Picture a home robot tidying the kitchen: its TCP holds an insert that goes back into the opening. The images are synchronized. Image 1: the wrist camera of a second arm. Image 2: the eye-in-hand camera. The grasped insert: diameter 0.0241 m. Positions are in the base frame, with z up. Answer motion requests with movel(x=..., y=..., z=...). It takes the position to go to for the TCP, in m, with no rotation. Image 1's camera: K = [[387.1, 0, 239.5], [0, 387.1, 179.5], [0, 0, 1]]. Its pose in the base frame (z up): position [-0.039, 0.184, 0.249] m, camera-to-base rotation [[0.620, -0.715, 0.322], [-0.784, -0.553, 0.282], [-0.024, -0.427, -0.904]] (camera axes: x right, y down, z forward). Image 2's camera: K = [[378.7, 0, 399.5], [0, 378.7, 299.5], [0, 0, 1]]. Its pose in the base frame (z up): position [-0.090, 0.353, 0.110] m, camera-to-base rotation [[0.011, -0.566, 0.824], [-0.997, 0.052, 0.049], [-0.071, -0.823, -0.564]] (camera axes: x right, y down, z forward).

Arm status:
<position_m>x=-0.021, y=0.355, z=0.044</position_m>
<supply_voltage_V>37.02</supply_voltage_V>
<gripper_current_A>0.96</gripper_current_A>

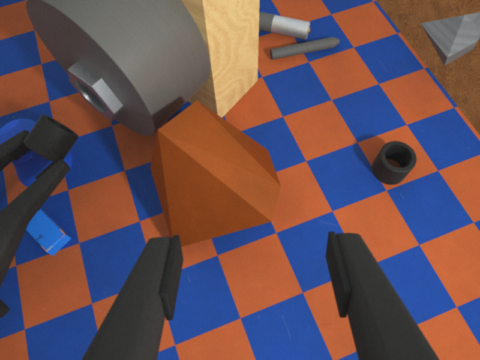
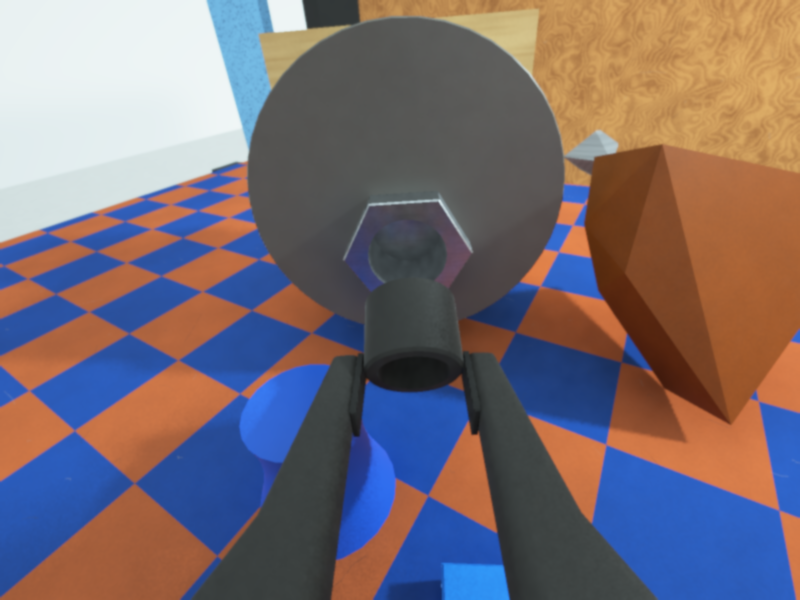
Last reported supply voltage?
37.02 V
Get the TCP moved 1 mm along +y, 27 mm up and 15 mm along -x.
movel(x=-0.036, y=0.356, z=0.071)
